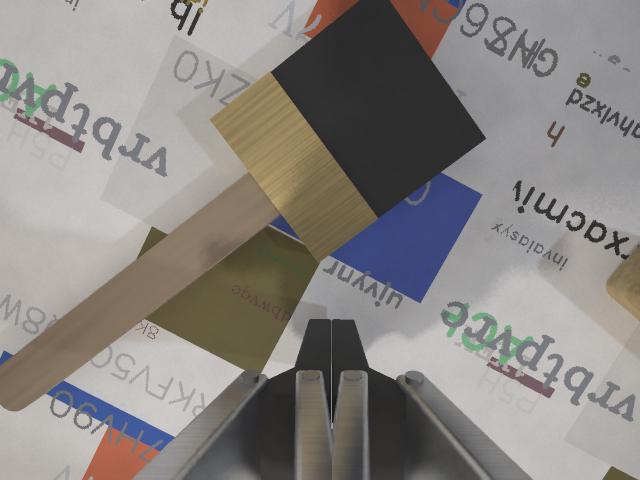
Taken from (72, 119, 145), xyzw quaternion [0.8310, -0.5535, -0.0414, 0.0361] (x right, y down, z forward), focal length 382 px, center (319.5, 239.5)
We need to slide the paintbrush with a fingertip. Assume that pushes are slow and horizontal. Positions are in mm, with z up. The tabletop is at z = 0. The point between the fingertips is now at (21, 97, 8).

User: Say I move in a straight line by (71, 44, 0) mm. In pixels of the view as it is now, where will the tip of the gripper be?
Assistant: (294, 121)

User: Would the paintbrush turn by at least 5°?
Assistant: Yes

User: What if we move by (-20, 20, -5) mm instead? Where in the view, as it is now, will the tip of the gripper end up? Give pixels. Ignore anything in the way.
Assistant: (264, 369)

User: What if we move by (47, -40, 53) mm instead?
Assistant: (578, 322)

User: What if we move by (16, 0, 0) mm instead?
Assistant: (348, 310)

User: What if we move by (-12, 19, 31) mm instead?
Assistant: (256, 402)
